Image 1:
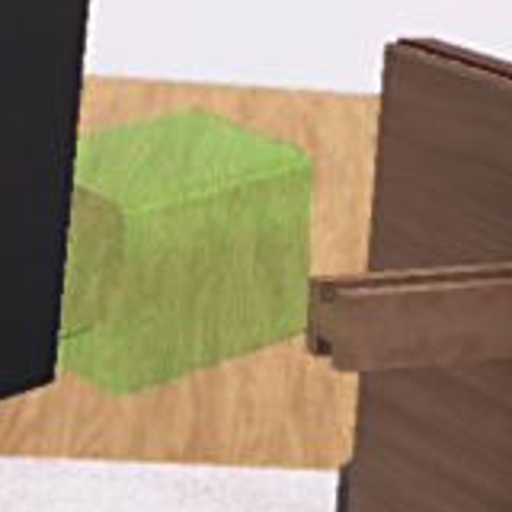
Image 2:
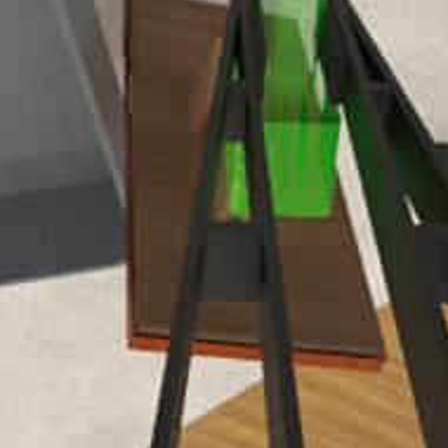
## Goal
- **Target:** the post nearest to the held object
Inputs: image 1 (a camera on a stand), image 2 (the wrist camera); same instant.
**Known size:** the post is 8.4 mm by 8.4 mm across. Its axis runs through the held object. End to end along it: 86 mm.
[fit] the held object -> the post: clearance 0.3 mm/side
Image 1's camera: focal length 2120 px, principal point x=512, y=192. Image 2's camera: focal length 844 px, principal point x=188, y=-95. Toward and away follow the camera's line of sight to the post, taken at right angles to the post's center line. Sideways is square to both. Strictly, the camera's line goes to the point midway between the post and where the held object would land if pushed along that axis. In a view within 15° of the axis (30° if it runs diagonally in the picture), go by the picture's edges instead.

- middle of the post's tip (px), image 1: x=325, y=324
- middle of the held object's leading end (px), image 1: x=247, y=218
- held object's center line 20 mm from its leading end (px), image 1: x=86, y=266
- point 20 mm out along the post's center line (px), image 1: x=149, y=338
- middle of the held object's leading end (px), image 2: x=274, y=180
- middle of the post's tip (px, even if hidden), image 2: x=252, y=164
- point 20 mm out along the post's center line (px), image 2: x=283, y=102
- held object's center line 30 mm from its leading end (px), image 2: x=286, y=58
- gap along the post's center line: 10.1 mm
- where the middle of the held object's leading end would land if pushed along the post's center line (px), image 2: x=258, y=211
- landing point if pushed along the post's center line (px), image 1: x=335, y=214
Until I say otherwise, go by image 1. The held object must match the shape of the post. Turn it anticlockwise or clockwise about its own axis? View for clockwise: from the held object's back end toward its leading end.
anticlockwise
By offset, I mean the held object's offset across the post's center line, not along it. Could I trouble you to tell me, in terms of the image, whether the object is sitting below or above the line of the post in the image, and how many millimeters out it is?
Above, 11.5 mm
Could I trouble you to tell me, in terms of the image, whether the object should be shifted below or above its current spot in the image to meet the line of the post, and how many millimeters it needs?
Below, 11.5 mm
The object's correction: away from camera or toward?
Away from the camera.
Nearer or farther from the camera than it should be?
nearer
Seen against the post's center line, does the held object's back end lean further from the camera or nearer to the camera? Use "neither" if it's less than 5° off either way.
nearer
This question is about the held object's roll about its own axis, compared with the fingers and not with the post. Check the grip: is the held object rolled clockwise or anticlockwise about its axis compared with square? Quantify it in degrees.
0.0°
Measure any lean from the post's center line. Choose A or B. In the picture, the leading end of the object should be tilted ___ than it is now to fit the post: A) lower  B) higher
A
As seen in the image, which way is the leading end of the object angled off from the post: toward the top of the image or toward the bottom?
top
